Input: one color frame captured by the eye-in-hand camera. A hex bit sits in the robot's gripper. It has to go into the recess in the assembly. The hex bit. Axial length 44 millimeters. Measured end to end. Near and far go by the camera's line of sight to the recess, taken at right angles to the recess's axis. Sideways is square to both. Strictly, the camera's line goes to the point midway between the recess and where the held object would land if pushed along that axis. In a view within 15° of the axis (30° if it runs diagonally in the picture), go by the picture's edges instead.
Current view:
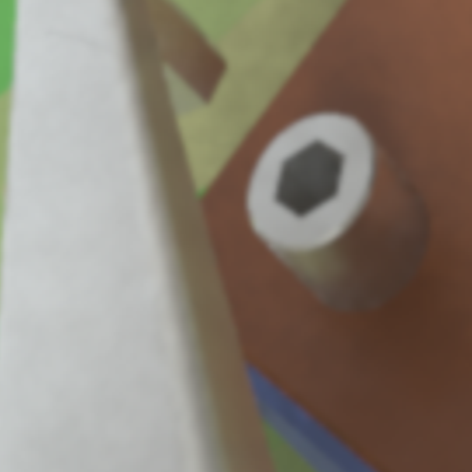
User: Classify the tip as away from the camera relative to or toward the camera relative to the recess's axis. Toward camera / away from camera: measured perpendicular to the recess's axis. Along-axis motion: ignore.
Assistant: Toward
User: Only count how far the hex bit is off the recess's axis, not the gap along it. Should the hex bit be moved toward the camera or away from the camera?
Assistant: away from the camera
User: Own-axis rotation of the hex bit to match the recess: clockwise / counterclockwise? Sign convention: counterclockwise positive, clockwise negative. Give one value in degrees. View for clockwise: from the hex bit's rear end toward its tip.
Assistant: +18
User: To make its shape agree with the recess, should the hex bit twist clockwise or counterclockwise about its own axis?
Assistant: Counterclockwise
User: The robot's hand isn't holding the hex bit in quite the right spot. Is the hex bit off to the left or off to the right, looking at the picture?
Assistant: It's off to the left.
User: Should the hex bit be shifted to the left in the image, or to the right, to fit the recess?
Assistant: It should be shifted to the right.
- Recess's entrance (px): (309,177)
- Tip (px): (194,81)
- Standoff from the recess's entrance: 20.1 mm
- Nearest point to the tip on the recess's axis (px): (204,59)
